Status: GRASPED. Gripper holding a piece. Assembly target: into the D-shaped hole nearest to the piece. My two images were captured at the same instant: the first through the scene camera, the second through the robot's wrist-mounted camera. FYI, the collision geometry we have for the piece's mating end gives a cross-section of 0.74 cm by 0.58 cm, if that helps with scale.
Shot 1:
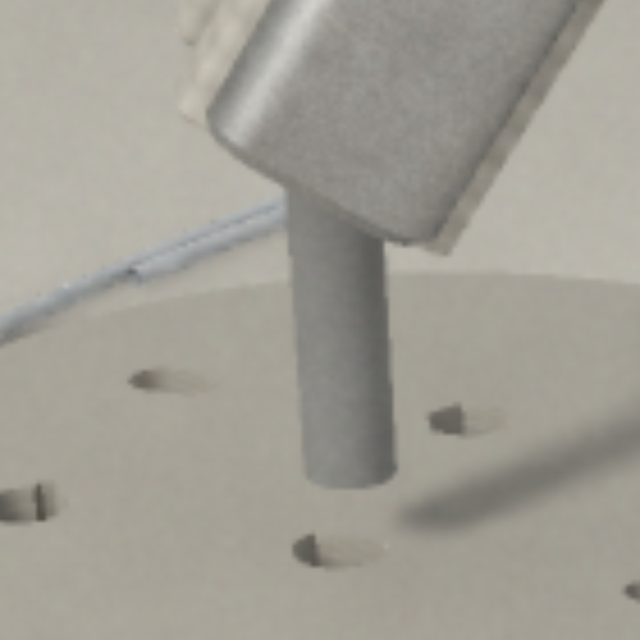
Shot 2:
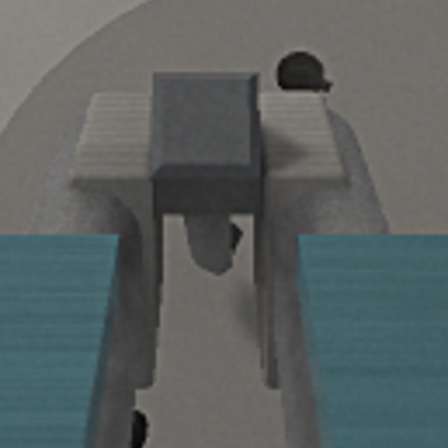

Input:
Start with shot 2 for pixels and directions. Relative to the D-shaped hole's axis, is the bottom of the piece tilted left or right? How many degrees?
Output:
right, 1°

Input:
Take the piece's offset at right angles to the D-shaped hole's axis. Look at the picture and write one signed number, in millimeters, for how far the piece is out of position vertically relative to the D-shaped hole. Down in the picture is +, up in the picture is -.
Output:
+1.3 mm

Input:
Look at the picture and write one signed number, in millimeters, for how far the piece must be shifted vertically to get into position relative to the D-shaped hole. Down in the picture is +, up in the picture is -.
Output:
-1.3 mm

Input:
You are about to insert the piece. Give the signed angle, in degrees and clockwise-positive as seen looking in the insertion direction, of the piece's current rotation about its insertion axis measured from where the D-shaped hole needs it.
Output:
-25°
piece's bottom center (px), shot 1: (350, 470)
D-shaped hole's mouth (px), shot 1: (339, 548)
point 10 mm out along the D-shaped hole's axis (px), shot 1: (331, 435)
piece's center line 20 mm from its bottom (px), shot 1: (336, 236)
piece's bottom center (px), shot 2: (216, 245)
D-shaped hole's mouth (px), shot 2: (219, 245)
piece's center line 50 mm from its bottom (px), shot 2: (208, 151)
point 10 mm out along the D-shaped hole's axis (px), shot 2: (219, 231)
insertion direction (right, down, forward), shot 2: [0.00, 0.41, 0.91]
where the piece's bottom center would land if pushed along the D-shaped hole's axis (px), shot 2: (215, 255)
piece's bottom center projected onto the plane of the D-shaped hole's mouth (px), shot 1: (356, 550)
